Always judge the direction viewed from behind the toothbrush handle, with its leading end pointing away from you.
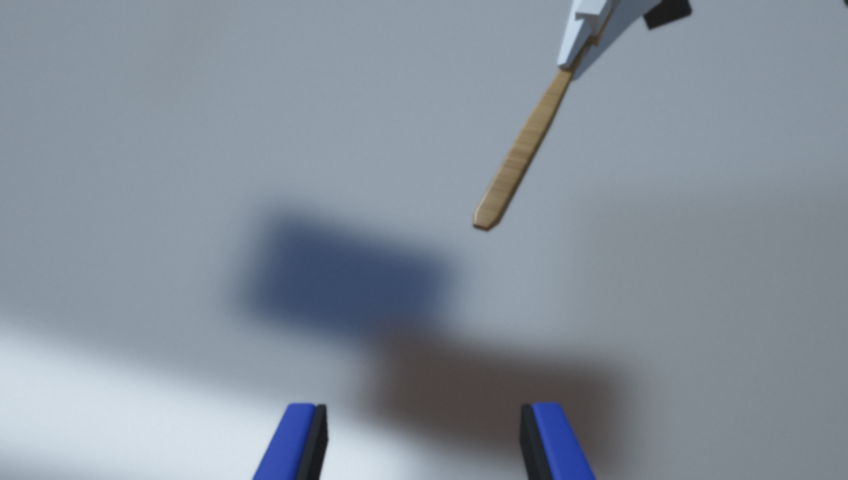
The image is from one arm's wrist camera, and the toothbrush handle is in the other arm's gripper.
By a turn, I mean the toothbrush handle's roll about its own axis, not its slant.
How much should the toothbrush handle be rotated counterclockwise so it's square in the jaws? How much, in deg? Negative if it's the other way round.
-30
